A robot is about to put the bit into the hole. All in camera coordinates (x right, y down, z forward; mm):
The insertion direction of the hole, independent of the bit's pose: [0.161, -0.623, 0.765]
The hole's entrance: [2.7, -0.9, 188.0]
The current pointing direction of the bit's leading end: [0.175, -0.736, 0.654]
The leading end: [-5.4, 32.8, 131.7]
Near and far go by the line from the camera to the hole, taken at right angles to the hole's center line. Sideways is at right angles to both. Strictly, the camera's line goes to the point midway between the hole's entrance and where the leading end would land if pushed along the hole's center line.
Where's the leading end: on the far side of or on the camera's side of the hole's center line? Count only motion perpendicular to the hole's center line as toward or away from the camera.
camera's side
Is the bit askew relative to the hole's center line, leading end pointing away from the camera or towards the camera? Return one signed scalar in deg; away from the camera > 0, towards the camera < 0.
-9
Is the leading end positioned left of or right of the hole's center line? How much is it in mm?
right, 0.7 mm
